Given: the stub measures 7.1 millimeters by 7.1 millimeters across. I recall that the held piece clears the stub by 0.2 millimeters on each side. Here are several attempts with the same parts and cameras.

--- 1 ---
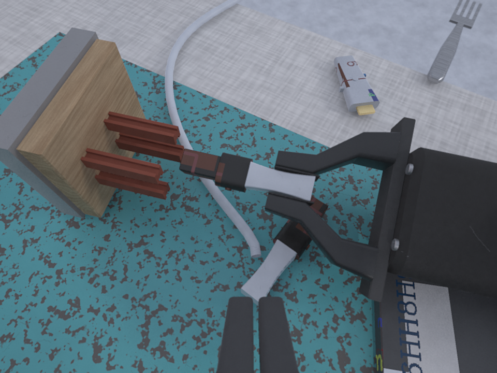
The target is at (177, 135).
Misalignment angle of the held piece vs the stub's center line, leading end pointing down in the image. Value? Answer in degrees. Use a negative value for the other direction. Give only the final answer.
0
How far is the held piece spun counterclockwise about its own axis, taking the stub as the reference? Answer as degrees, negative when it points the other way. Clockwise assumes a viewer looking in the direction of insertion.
21

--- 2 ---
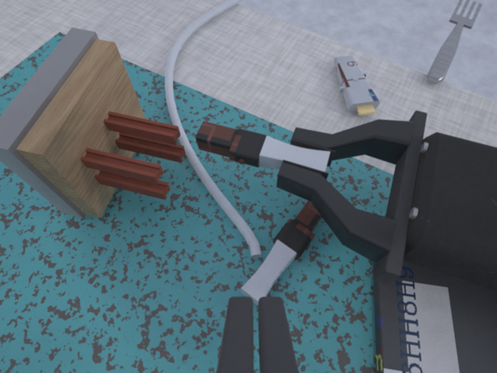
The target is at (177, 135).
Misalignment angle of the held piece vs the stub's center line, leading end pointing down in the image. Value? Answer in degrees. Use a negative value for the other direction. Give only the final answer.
-2
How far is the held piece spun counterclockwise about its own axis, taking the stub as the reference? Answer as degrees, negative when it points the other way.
2
